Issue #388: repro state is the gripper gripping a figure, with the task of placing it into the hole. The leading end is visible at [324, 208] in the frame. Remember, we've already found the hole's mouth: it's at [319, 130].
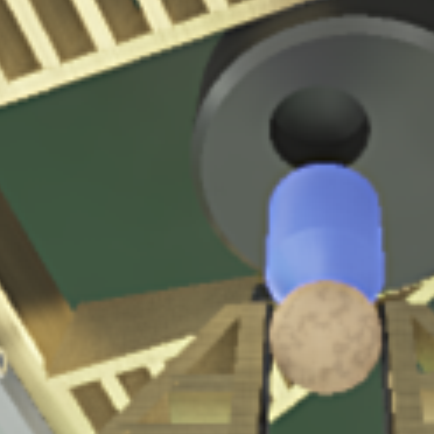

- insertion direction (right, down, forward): [-0.01, -0.54, 0.84]
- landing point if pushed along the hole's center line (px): [323, 135]

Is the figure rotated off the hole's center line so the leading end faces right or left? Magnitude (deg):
0°
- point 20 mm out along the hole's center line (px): [320, 212]
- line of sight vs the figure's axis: 33°
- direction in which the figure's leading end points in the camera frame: [-0.01, -0.54, 0.84]
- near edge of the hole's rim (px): [319, 85]
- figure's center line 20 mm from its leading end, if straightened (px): [325, 309]
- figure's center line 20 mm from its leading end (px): [325, 309]

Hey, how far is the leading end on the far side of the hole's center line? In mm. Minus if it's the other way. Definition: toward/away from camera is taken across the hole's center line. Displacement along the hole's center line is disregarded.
0.7
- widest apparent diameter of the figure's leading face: 101 px
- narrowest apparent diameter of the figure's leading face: 84 px
